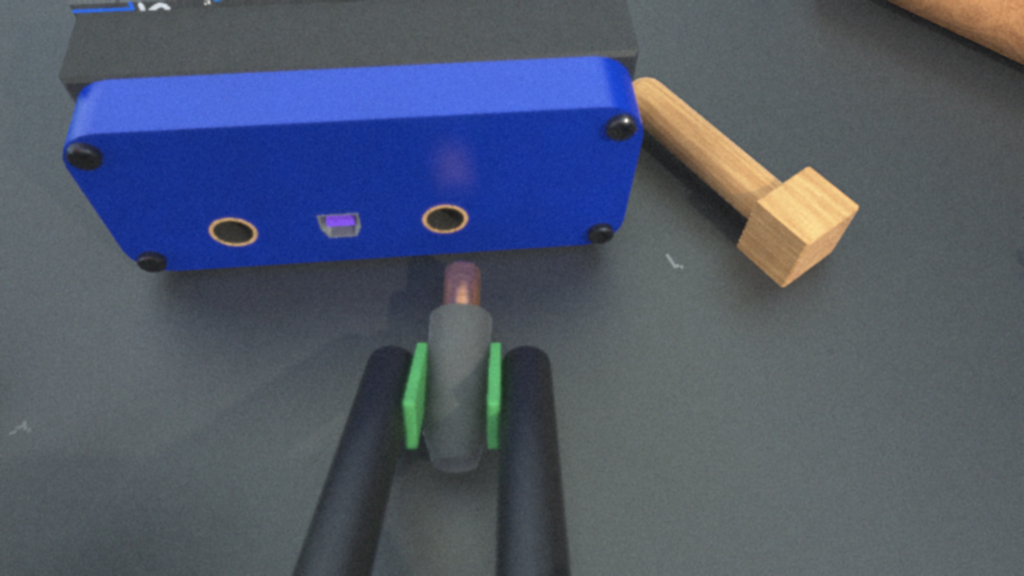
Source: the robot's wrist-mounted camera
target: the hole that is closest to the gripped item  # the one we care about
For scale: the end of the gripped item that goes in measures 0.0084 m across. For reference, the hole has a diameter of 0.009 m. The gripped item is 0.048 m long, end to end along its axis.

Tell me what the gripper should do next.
Swing the gripped item's tail end 5° right, pivoting on its leading end. Move the gripped item 3.4 mm left and 4.6 mm towards the camera. Then push it straight in.
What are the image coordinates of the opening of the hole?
(445, 219)
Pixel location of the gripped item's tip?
(462, 267)
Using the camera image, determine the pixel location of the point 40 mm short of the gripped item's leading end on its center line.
(456, 426)
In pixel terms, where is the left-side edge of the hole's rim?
(426, 220)
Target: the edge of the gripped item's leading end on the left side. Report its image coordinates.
(450, 267)
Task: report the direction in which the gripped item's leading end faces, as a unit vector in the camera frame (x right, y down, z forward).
[0.00, -0.84, 0.54]
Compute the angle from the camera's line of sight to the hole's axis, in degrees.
52°
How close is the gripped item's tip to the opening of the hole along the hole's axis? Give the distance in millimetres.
11.1 mm
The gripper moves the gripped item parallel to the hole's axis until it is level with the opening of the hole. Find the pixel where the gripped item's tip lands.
(460, 229)
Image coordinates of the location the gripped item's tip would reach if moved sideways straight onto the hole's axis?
(447, 257)
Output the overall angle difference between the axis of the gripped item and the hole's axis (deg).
5°
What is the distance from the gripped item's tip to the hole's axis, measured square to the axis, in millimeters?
5.7 mm
